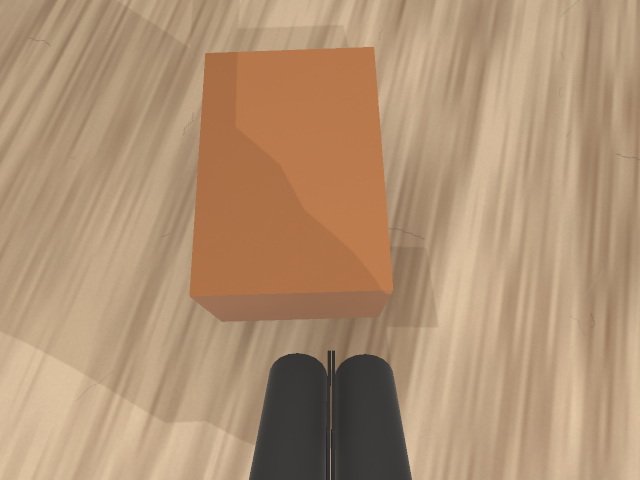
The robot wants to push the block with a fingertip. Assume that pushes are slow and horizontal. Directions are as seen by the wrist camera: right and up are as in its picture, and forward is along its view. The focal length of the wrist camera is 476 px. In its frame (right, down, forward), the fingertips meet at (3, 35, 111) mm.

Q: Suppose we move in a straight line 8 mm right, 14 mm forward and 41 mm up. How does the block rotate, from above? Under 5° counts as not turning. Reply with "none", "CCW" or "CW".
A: CCW

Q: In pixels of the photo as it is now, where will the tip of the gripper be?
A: (360, 219)

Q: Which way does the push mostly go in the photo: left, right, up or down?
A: up

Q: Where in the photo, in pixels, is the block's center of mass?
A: (295, 189)
